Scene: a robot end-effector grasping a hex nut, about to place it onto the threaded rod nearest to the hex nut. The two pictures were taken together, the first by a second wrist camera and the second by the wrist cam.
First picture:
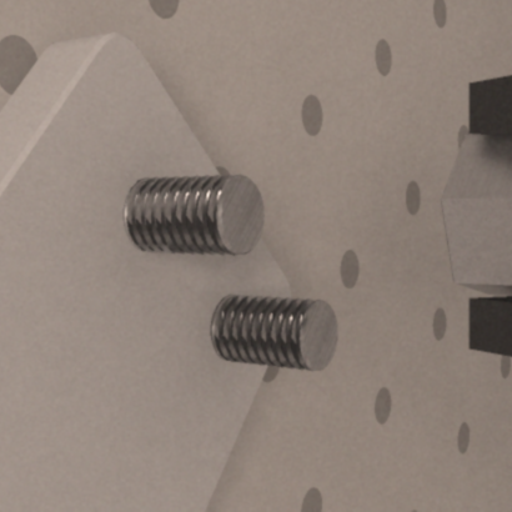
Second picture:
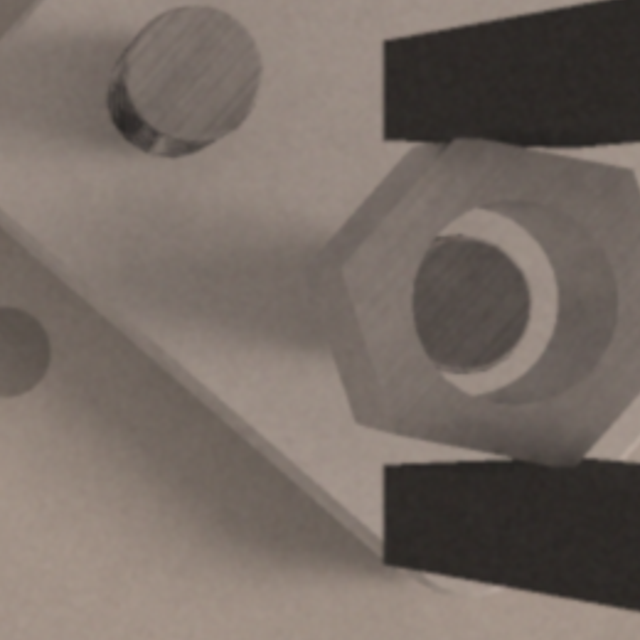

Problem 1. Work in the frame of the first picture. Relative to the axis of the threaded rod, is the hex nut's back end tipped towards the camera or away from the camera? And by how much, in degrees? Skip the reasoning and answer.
towards, 2 degrees
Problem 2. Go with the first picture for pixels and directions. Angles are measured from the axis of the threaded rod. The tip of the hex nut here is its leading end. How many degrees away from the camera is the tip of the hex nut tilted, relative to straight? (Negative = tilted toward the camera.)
2°
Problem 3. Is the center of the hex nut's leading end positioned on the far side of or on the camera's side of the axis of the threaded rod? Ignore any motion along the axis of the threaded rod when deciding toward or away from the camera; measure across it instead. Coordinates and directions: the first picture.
far side
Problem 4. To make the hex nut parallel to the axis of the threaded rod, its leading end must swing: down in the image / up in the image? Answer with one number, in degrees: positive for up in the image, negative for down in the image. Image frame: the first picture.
0
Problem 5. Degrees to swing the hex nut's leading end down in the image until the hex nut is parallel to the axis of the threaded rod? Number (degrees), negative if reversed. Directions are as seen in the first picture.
0
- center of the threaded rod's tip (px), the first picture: (243, 215)
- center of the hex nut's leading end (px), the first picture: (475, 216)
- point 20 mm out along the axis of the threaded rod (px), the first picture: (369, 215)
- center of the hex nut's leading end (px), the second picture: (463, 301)
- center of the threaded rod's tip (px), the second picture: (464, 304)
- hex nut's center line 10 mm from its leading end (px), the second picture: (514, 302)
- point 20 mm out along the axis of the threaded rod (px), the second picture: (541, 304)
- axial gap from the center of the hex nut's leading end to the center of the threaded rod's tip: 31 mm
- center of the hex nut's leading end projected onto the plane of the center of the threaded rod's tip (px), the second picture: (359, 301)
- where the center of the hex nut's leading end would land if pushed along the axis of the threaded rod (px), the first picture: (276, 216)
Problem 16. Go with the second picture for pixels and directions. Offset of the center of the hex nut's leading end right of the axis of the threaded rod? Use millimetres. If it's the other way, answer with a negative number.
-9
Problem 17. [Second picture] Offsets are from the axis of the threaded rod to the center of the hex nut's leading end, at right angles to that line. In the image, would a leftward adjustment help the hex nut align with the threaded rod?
No
